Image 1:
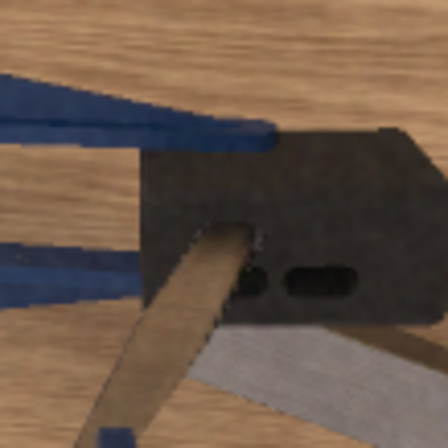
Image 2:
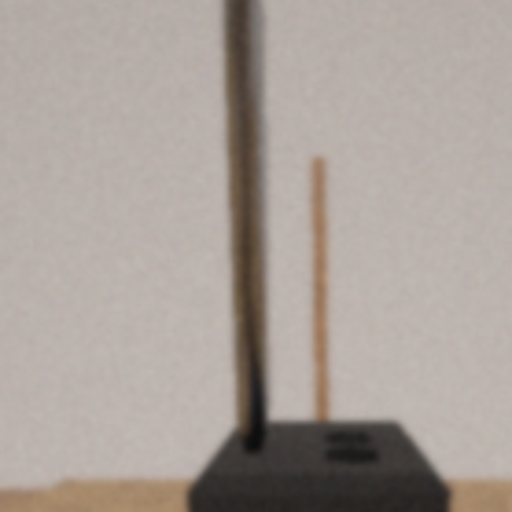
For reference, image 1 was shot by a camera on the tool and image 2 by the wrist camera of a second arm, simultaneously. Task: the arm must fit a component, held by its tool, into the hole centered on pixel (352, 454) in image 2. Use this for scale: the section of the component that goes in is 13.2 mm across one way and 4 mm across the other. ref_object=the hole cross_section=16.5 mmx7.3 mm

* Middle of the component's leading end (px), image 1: [236, 227]
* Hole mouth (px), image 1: [230, 282]
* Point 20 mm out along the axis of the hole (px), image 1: [239, 320]
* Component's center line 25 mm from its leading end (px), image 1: [210, 271]
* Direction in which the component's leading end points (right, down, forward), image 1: [0.37, -0.41, 0.83]
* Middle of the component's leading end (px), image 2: [254, 442]
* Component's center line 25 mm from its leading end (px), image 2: [250, 257]
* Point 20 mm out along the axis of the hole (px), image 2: [353, 303]
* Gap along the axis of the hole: 1.7 mm
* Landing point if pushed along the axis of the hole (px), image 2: [255, 454]
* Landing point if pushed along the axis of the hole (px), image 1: [235, 225]
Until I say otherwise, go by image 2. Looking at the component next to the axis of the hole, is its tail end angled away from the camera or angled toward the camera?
Toward
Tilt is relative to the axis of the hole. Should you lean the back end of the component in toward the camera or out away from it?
away
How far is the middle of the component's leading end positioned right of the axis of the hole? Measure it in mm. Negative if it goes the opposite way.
-13.1
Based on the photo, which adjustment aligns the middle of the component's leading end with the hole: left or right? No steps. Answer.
Right
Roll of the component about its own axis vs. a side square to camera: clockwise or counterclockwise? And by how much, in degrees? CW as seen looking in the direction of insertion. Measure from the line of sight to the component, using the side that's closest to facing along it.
4° clockwise
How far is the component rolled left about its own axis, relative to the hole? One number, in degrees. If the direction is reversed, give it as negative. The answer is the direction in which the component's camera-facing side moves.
0
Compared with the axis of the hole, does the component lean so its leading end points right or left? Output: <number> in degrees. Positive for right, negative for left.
0
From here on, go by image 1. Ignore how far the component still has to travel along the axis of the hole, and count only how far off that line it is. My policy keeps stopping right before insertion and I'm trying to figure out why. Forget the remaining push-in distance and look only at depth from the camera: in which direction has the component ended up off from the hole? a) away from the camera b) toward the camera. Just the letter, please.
b
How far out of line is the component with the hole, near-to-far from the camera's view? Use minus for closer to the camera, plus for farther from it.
-12.4 mm
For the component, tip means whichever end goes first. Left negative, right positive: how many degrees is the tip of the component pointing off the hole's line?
16°
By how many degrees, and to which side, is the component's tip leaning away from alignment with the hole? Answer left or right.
16 degrees, right
